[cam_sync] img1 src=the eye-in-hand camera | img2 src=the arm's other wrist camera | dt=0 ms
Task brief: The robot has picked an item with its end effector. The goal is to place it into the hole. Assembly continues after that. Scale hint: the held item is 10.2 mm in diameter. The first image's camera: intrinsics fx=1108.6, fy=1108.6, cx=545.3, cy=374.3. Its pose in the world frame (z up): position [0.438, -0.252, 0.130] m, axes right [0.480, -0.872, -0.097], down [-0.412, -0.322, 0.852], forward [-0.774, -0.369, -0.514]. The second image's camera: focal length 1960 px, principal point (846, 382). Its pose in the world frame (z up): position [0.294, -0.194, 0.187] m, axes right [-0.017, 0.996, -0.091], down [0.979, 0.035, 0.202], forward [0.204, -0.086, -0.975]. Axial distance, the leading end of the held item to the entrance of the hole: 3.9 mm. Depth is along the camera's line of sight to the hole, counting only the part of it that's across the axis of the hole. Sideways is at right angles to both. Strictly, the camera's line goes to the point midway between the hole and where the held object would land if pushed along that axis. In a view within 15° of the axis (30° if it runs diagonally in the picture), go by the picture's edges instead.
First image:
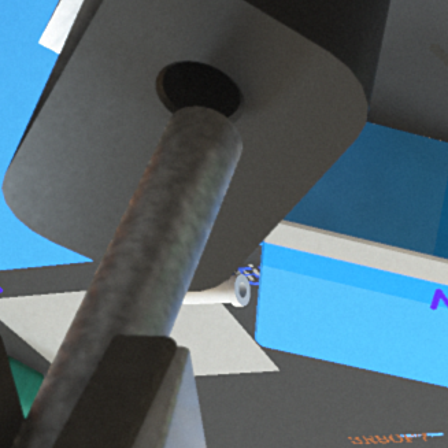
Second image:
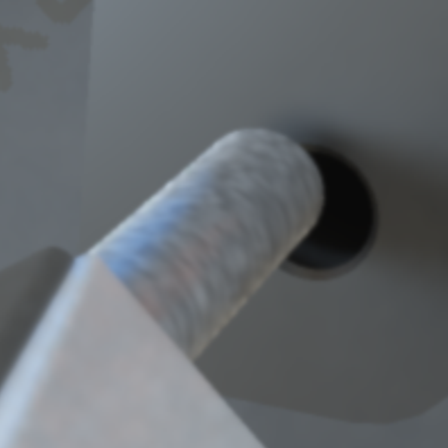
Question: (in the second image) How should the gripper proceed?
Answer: Tilt the item's rear end 8 degrees toward the top of the picture, pivoting on its tip. Shift the item 3.7 mm toward the bottom of the picture and 0.8 mm to the near side. Then slide it straight in.
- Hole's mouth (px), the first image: (200, 95)
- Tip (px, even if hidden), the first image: (205, 136)
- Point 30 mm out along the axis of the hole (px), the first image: (144, 263)
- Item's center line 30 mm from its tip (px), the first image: (141, 284)
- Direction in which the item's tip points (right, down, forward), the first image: [0.05, -0.73, 0.68]
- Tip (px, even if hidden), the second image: (263, 186)
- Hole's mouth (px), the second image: (311, 212)
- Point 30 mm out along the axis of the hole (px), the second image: (156, 296)
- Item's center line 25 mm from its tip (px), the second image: (155, 292)
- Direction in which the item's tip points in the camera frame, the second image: [0.04, -0.40, 0.92]
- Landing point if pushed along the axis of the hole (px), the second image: (281, 177)
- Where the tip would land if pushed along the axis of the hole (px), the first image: (211, 116)
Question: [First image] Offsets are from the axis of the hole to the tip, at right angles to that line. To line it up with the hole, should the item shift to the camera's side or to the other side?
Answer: the camera's side
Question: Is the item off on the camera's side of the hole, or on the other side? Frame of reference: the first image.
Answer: the other side
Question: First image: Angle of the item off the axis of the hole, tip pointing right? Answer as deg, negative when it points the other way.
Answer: +4
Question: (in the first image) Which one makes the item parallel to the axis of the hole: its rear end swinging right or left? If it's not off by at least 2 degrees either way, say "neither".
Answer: Right
